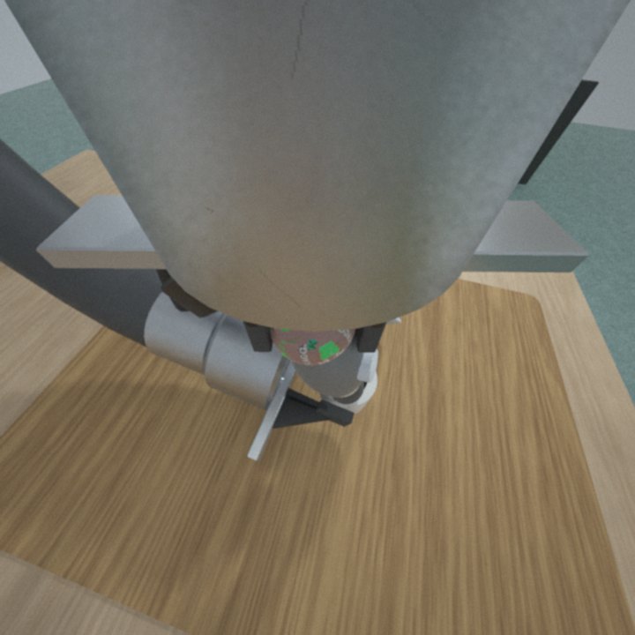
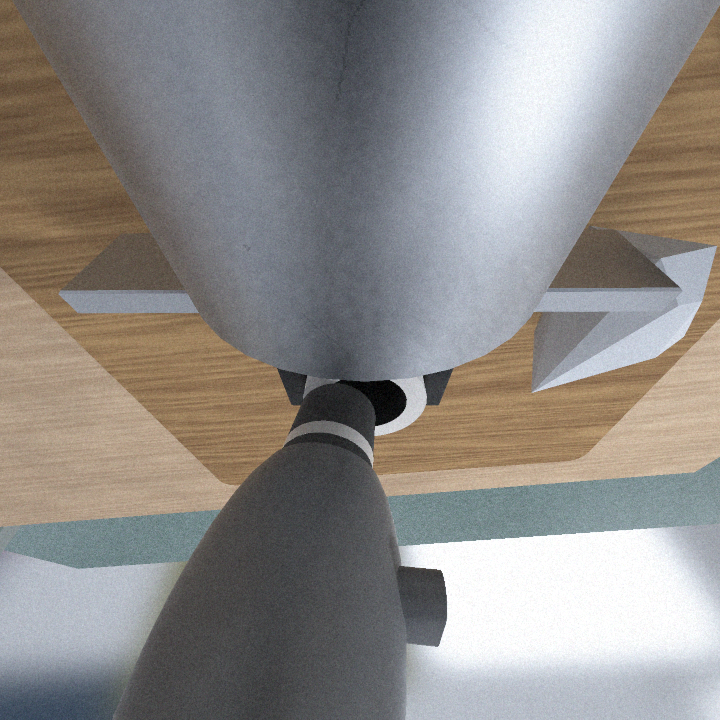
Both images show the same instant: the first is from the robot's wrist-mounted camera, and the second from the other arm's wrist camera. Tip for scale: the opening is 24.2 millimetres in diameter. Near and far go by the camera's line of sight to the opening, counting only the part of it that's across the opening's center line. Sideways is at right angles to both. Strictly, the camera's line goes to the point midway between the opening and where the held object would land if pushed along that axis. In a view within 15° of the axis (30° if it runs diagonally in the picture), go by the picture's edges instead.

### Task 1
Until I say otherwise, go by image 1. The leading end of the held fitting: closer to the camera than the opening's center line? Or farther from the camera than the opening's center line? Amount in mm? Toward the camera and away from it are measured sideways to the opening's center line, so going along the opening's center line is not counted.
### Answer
7.5 mm closer

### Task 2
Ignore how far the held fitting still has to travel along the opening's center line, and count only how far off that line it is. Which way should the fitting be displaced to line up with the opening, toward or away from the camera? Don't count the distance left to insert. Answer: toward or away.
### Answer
away

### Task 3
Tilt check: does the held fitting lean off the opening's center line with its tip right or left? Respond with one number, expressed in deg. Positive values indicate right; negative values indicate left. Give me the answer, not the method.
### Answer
15

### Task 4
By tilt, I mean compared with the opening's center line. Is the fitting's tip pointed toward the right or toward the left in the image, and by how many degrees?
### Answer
Toward the right, 15°
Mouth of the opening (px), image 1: (348, 376)
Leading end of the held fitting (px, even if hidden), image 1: (346, 386)
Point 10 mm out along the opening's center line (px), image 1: (350, 370)
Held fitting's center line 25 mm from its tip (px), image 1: (338, 371)
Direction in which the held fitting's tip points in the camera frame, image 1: [0.26, 0.54, 0.80]
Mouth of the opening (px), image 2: (364, 403)
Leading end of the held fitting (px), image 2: (338, 413)
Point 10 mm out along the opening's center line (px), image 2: (364, 433)
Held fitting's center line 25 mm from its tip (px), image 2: (320, 489)
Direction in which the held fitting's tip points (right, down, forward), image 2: [0.08, -0.47, 0.88]
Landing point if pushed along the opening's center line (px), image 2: (338, 404)
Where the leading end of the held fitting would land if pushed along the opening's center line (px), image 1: (346, 388)

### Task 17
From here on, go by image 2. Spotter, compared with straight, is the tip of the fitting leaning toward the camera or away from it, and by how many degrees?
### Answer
Away from the camera, 15°

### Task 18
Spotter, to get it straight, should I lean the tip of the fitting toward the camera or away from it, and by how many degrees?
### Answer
Toward the camera, 15°
